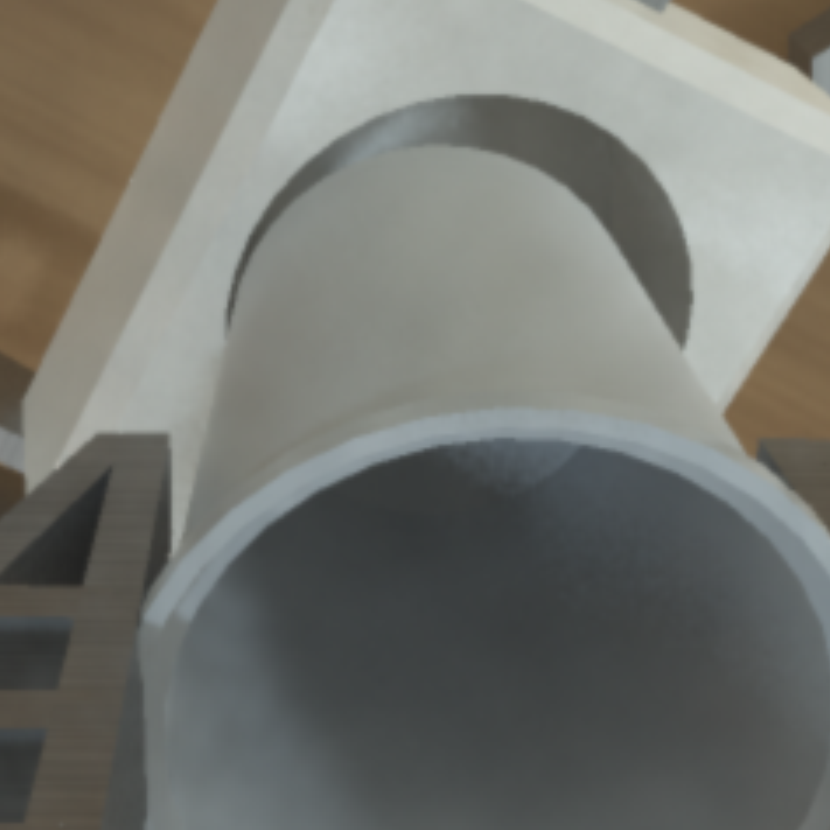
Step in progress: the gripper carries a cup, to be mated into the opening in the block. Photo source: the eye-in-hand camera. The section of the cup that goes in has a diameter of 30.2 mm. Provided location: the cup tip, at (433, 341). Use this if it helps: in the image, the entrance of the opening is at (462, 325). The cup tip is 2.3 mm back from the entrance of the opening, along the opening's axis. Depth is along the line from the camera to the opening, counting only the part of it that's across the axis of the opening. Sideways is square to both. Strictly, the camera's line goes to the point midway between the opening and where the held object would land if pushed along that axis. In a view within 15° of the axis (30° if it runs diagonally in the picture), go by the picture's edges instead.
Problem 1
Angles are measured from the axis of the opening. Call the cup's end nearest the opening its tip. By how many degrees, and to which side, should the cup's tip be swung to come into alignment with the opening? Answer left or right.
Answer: 6 degrees, left
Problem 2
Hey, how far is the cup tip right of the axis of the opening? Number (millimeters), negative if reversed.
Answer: -2.5
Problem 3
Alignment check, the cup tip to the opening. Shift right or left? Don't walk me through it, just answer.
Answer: right
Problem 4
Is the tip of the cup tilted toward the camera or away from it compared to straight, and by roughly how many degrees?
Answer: Away from the camera, 5°
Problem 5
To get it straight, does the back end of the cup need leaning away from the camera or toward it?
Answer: Away from the camera
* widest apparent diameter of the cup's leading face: 405 px
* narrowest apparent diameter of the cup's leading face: 370 px
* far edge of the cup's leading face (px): (512, 501)
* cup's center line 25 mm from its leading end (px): (459, 496)
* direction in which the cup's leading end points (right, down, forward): [-0.02, -0.46, 0.89]
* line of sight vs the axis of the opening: 27°
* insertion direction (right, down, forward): [-0.16, -0.48, 0.86]
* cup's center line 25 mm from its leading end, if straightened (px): (512, 505)
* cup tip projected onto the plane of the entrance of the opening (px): (427, 328)
